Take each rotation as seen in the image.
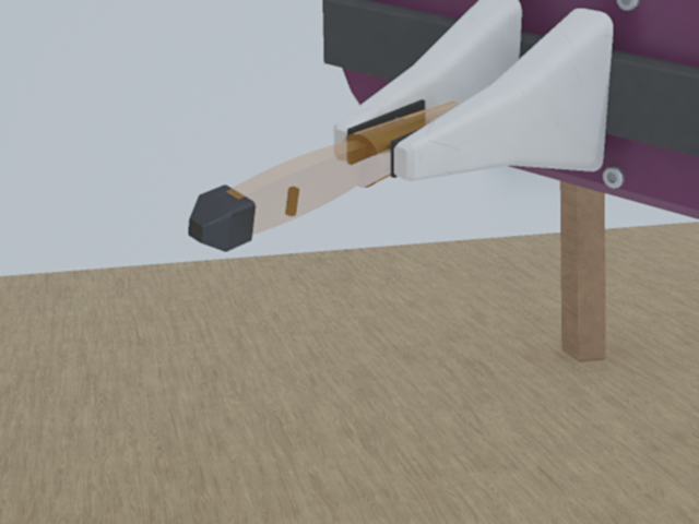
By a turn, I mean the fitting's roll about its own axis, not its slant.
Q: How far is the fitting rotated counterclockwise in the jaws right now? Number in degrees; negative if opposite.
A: -11
